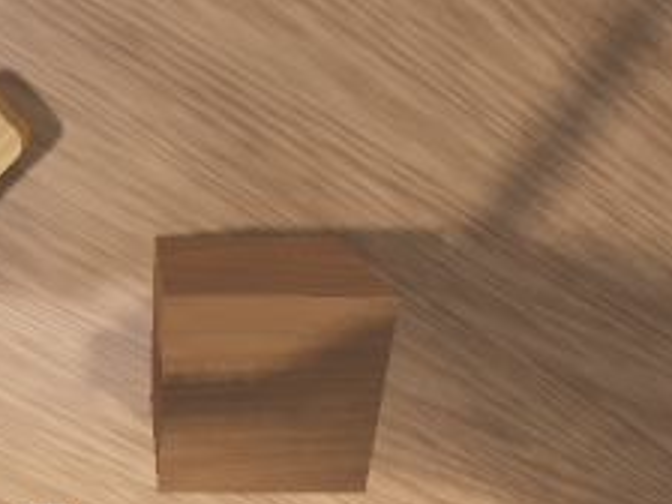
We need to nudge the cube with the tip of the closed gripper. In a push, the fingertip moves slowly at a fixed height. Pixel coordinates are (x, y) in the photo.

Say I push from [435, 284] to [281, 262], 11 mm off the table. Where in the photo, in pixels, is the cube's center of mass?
[253, 356]

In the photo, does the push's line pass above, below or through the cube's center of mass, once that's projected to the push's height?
Above it

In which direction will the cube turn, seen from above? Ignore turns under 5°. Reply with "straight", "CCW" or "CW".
CCW
